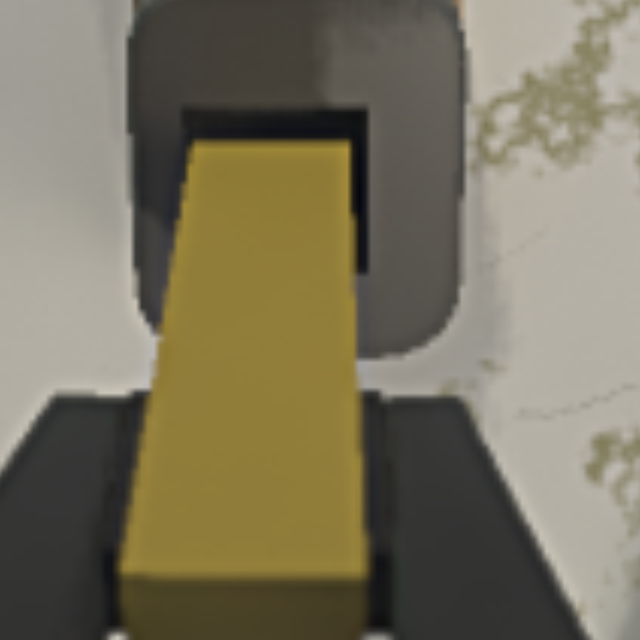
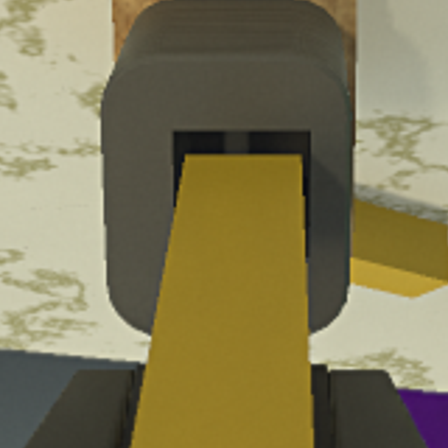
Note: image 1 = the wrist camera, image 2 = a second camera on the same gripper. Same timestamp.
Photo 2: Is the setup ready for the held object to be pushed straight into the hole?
Yes. It's lined up and straight, so guide it straight in.
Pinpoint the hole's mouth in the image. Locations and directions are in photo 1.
(276, 193)
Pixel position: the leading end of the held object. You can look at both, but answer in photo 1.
(271, 214)
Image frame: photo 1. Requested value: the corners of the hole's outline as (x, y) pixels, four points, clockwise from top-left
(182, 107), (369, 107), (367, 275), (187, 275)
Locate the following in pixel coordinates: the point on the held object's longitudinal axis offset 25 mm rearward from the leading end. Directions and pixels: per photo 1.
(264, 336)
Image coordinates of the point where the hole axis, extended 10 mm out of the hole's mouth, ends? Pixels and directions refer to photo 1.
(274, 235)
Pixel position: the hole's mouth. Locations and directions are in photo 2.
(241, 194)
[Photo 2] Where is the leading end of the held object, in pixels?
(243, 209)
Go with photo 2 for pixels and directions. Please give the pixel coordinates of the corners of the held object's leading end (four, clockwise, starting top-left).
(185, 155), (301, 155), (300, 261), (187, 261)
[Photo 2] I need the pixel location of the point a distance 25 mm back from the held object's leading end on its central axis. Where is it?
(238, 298)
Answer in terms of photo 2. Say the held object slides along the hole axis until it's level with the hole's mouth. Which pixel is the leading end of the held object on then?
(245, 194)
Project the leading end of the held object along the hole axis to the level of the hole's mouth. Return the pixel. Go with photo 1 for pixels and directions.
(272, 193)
